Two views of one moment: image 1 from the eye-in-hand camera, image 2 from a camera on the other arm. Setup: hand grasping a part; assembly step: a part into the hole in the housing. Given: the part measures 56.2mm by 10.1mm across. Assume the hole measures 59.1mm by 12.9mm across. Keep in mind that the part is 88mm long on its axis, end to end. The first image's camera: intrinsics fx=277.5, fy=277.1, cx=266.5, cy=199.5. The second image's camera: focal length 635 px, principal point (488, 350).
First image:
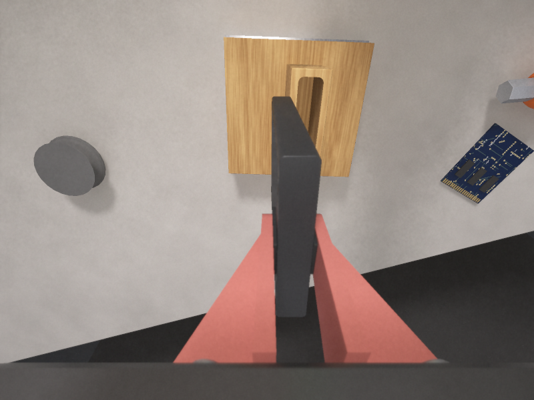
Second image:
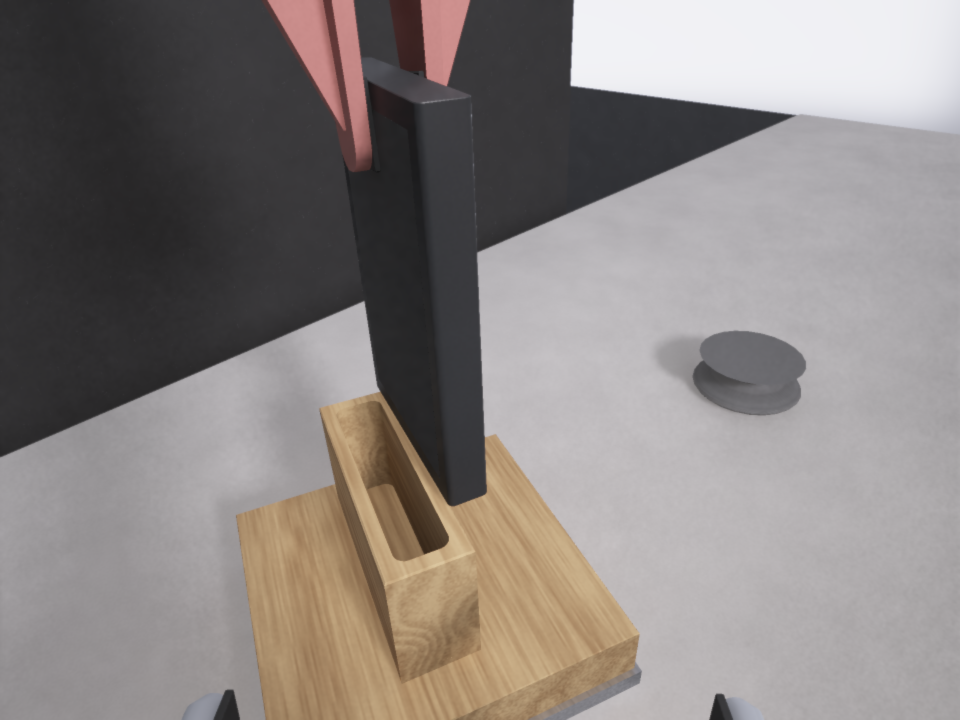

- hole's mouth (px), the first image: (305, 135)
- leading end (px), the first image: (280, 149)
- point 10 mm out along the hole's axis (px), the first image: (307, 140)
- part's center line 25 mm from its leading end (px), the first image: (282, 165)
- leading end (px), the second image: (425, 432)
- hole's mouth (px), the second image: (386, 468)
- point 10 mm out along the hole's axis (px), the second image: (381, 437)
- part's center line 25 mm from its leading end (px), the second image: (417, 353)
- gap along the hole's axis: 0.8 mm
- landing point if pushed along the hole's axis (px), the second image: (426, 435)
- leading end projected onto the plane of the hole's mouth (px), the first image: (280, 148)
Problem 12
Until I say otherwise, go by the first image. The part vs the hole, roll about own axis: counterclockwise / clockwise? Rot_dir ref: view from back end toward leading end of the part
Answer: counterclockwise
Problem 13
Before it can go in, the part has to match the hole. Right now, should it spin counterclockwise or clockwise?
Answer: clockwise
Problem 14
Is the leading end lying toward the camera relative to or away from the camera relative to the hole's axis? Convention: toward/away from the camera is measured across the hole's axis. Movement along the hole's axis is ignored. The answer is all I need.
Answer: away
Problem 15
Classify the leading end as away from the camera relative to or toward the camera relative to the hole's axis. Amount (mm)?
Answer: 3.0 mm away
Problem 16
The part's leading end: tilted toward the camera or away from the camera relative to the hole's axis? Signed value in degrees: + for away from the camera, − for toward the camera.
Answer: 0
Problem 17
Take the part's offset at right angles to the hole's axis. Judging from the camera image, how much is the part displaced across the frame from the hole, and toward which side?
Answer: 15.3 mm toward the left
